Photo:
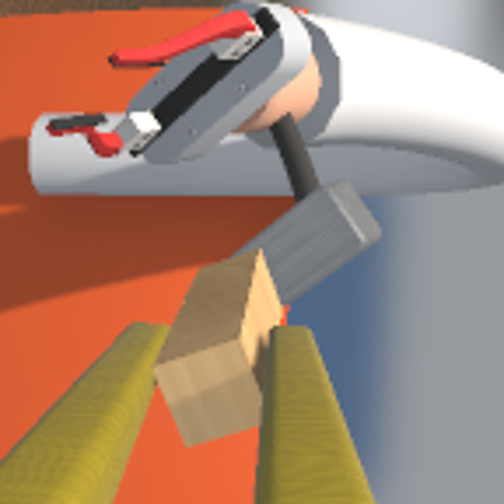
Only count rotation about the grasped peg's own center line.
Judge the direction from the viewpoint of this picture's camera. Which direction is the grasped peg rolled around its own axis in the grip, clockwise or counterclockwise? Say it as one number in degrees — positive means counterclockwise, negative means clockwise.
21

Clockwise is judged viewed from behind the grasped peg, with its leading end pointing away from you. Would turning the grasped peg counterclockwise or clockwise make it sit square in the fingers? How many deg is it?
clockwise, 21°

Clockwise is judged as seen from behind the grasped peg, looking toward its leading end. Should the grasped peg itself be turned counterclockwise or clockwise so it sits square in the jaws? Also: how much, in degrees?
clockwise, 21°
